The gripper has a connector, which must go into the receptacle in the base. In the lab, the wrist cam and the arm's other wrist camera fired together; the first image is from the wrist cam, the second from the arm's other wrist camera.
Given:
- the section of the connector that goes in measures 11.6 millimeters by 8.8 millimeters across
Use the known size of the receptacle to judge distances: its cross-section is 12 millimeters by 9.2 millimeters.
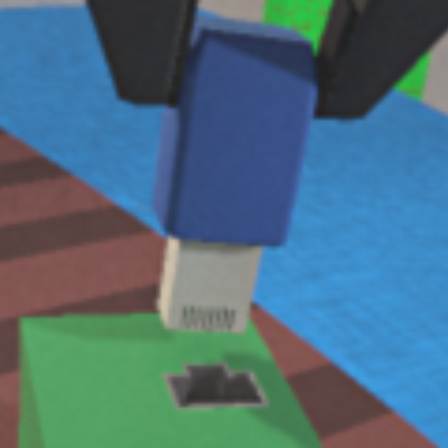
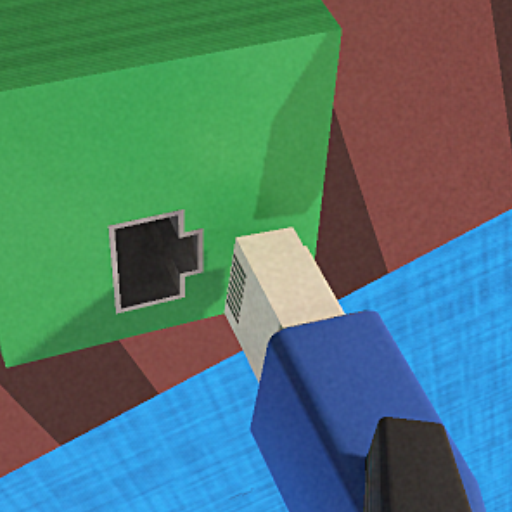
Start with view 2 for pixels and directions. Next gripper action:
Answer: Swing the connector's back end 2° closer to the camera, pivoting on its tip. Roll it 4° counterclockwise, as seen from its back end. Shift the connector 0.0104 m left and 0.0038 m closer to the camera. Then push it straight in.
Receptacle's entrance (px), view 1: (215, 389)
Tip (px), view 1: (200, 320)
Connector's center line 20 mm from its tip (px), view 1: (223, 192)
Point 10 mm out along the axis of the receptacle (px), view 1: (226, 327)
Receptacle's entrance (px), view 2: (148, 263)
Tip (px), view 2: (256, 269)
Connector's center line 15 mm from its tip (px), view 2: (310, 370)
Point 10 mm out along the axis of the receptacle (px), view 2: (177, 327)
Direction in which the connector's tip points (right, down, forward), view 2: [-0.38, -0.79, 0.49]
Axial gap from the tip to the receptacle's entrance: 0.0044 m
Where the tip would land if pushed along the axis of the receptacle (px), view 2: (242, 243)
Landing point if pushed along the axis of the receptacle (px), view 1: (196, 345)
